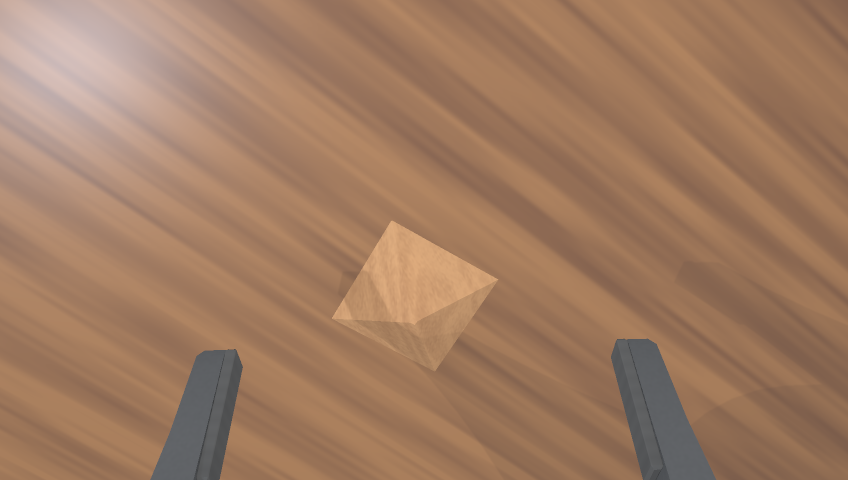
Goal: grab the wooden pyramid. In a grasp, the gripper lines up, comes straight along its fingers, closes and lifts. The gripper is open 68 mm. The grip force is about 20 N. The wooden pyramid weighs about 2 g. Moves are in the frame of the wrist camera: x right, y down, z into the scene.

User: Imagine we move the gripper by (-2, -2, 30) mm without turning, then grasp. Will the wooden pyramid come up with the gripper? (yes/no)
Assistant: no
